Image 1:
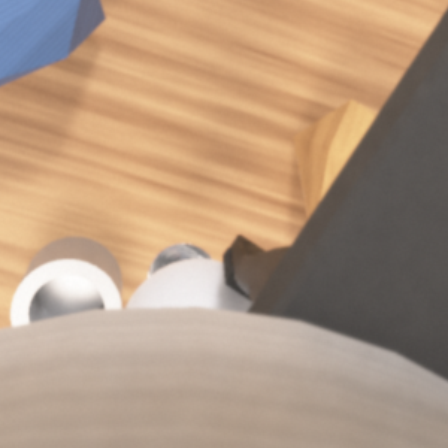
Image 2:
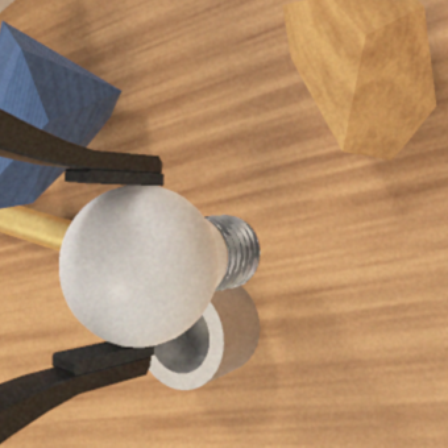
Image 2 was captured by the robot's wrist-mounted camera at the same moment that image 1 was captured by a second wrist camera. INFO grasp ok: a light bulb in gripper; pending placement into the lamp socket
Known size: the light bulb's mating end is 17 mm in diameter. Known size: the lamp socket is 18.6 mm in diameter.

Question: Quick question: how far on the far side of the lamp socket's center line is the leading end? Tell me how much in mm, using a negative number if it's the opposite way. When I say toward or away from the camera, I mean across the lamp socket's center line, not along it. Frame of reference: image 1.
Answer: -10.9

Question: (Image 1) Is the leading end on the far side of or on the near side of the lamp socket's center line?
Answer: near side

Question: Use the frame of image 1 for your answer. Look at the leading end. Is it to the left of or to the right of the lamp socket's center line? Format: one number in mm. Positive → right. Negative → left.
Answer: 27.5

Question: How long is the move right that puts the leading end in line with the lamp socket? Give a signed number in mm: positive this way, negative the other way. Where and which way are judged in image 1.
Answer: -27.5
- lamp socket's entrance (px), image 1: (66, 312)
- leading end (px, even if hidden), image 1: (182, 276)
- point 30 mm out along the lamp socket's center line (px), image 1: (52, 373)
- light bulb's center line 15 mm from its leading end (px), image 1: (188, 299)
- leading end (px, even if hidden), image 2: (230, 250)
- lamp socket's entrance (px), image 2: (178, 335)
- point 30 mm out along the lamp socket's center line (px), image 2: (102, 361)
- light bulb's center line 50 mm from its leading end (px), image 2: (89, 271)
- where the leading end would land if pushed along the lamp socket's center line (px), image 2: (243, 248)
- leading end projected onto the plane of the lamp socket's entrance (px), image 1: (180, 266)

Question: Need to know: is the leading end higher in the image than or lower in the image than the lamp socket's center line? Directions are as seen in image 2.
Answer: higher

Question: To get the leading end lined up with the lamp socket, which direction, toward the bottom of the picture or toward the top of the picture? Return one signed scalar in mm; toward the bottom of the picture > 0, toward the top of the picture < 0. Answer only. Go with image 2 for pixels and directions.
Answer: 16.7
